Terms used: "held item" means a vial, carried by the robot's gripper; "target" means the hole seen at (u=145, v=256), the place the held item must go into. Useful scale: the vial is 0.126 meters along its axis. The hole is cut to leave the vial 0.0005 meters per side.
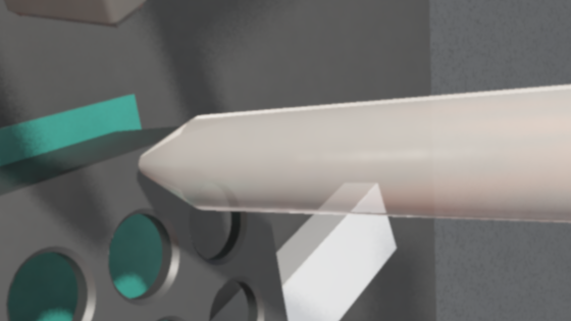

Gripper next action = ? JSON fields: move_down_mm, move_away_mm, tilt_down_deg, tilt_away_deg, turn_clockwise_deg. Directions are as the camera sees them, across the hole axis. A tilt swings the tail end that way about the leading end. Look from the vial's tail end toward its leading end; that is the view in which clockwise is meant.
{"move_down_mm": 22.0, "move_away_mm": 7.0, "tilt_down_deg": 0, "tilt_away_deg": -2, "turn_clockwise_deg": 0}
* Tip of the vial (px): [146, 164]
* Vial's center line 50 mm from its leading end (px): [337, 159]
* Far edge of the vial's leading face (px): [154, 164]
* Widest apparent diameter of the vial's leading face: 22 px
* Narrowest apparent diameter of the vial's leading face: 15 px
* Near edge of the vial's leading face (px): [138, 163]
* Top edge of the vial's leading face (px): [147, 153]
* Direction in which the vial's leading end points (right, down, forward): [-0.72, 0.00, 0.70]
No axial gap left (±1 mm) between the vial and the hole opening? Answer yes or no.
No
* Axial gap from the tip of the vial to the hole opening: 6.7 mm
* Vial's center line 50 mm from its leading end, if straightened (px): [333, 158]
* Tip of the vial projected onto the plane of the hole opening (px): [127, 164]
